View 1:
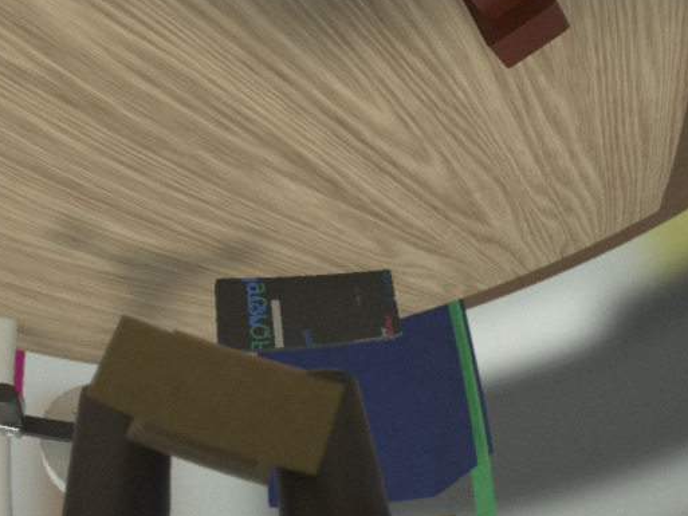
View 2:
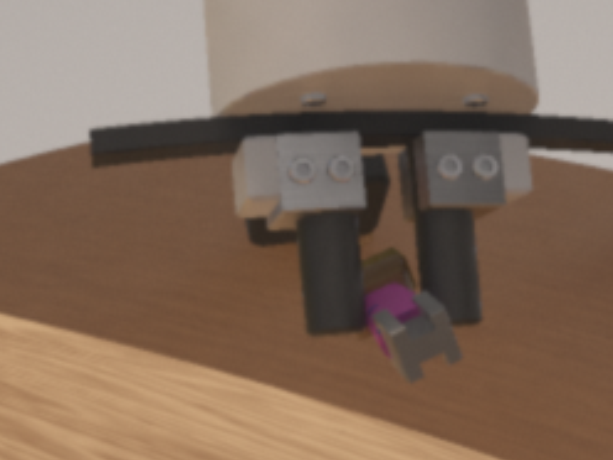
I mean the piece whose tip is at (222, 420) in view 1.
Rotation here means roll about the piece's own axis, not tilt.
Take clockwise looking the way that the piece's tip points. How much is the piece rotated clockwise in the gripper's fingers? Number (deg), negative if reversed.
23
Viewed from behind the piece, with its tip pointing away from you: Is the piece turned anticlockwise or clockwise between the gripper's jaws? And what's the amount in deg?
Clockwise, 23 deg
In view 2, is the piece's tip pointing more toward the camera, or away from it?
Toward
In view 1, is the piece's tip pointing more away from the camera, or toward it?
Away
